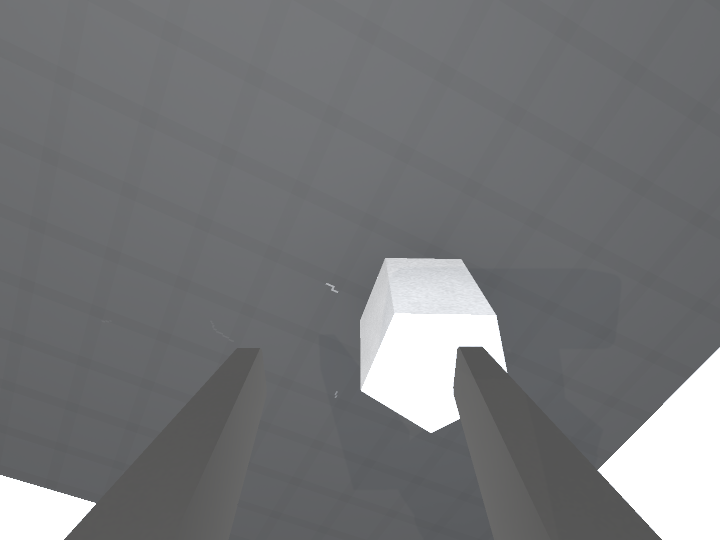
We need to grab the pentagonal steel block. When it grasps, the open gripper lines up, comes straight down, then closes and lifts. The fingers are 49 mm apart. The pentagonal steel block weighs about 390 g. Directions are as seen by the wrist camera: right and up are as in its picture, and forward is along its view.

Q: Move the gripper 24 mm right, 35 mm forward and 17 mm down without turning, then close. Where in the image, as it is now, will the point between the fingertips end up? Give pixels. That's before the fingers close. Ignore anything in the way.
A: [428, 394]

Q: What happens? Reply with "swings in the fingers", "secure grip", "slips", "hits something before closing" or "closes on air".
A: slips

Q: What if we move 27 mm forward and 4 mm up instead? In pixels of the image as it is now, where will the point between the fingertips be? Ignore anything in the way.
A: [359, 336]

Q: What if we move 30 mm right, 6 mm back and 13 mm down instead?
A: [483, 429]

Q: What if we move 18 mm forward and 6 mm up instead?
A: [359, 335]
